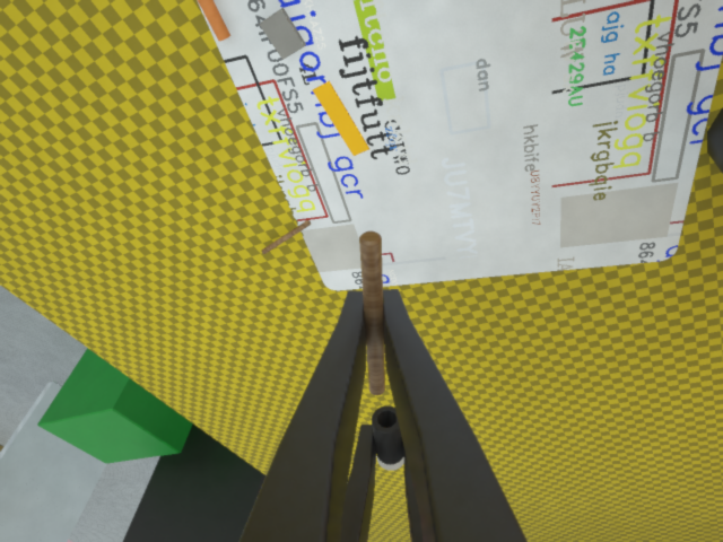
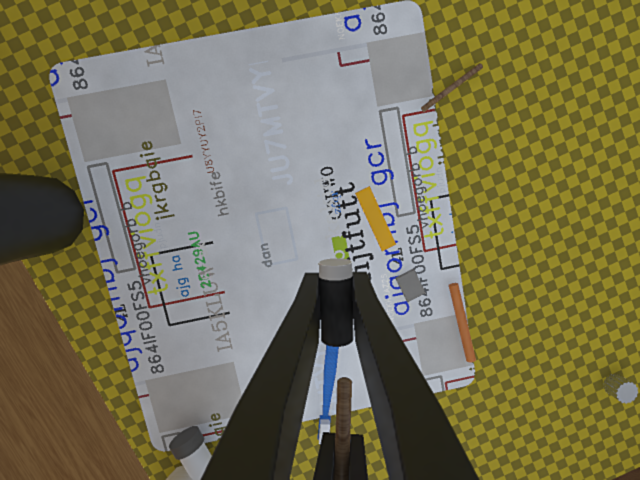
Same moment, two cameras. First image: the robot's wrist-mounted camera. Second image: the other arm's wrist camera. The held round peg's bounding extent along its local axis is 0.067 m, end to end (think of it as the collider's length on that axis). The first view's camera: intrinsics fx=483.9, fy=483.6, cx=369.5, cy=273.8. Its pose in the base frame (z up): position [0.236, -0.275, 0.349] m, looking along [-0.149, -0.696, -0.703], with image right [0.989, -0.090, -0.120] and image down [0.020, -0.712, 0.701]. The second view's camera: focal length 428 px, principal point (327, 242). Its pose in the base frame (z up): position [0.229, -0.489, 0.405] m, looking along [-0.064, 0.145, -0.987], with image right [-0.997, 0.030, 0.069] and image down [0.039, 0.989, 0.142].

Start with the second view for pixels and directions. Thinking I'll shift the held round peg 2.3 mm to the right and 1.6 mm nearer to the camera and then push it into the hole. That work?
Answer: Not yet. That move goes the wrong way. Swing the held round peg's tail end 3° to the right, pivoting on its tip. Shift the held round peg 2.3 mm to the left and 1.6 mm nearer to the camera. Then push it straight in.
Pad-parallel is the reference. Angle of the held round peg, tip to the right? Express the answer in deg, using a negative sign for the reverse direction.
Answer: 0
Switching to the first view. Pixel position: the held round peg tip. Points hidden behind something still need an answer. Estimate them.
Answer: (377, 389)
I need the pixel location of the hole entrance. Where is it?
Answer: (386, 418)
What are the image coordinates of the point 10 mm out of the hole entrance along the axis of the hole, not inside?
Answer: (385, 403)
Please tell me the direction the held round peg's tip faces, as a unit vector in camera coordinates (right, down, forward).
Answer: [0.04, 0.73, 0.69]
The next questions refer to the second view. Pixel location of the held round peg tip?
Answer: (344, 379)
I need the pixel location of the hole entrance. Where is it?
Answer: (337, 340)
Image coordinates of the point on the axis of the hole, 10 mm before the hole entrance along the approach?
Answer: (337, 367)
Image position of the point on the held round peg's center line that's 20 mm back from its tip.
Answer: (343, 430)
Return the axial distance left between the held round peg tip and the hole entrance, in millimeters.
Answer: 15.7
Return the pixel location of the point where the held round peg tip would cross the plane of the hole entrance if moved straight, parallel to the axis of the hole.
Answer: (343, 338)
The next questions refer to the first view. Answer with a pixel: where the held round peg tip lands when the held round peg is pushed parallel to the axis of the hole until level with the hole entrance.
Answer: (380, 414)
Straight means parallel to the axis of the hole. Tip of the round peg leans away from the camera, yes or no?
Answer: Yes
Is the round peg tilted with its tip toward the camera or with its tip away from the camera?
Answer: It's tilted 2° with its tip away from the camera.
